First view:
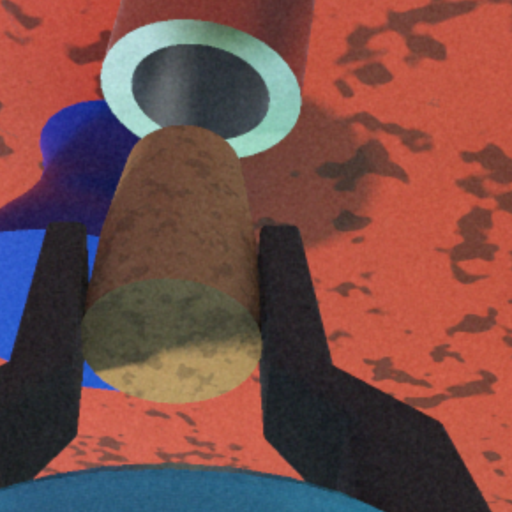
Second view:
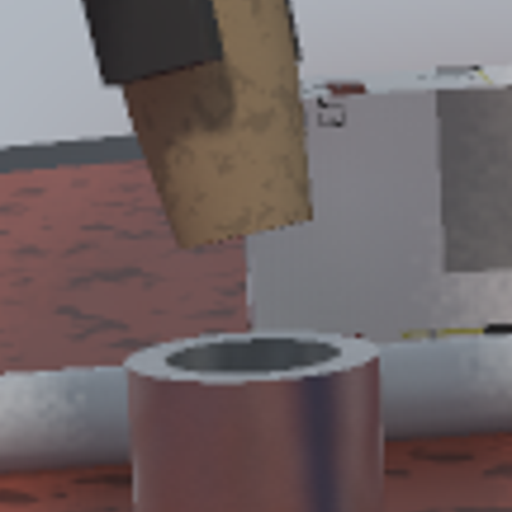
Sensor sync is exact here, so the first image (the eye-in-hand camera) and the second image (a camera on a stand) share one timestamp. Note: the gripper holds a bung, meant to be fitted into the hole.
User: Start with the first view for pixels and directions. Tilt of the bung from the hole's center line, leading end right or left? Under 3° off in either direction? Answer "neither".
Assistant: left
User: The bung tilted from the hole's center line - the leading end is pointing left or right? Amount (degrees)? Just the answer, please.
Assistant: left, 5°
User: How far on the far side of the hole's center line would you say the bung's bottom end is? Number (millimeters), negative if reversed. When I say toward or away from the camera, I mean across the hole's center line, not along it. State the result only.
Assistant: 0.0
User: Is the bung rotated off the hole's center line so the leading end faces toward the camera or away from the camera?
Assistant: away
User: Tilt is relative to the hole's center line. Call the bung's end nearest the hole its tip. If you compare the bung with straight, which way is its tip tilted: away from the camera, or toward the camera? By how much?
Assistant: Away from the camera, 14 degrees
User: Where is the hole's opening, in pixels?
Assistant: (200, 94)
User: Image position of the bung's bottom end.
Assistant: (184, 171)
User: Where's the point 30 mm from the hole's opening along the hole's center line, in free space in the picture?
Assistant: (163, 268)
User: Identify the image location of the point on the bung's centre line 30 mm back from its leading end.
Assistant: (171, 334)
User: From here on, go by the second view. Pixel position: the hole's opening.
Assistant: (252, 356)
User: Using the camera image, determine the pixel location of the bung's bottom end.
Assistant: (246, 234)
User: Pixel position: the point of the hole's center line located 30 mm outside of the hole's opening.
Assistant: (238, 96)
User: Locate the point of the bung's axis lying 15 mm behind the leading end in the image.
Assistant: (216, 106)
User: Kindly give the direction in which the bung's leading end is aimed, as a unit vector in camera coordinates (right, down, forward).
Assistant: [0.22, 0.97, 0.01]
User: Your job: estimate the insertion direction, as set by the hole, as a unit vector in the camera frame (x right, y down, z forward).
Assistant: [0.05, 0.98, 0.19]
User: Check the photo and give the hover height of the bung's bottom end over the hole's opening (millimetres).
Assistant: 14.1 mm
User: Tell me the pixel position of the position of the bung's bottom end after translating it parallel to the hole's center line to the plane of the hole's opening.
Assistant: (252, 355)
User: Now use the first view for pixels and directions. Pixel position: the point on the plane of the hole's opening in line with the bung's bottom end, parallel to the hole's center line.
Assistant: (200, 94)
